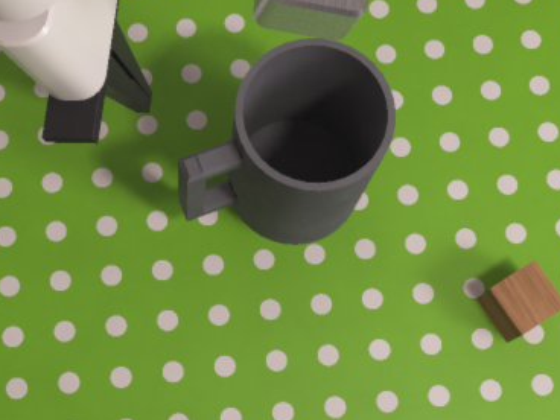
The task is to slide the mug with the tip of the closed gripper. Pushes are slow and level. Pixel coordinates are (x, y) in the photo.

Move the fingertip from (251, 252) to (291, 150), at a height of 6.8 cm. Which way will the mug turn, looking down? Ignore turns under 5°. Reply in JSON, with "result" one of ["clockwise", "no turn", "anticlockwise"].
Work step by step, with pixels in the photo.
In the photo, it goes mostly up.
The center of mass is at (290, 157). Projected to the push's height, it's at (294, 144).
The push's line passes through the center of mass.
Pushing up, through the center of mass, slides it with almost no turn.
Answer: {"result": "no turn"}
